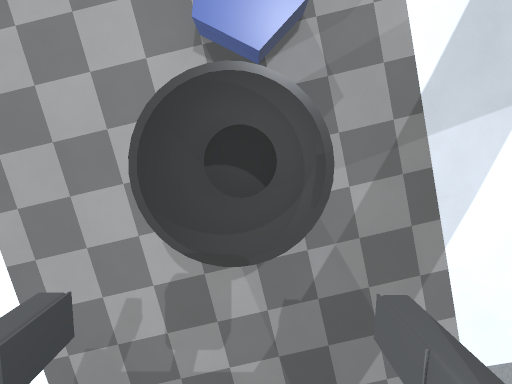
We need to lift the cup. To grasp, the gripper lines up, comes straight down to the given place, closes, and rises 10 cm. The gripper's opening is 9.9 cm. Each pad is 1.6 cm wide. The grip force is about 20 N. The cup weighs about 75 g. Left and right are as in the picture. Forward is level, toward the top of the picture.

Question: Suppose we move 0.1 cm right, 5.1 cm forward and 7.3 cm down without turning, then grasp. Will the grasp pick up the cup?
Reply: Yes.
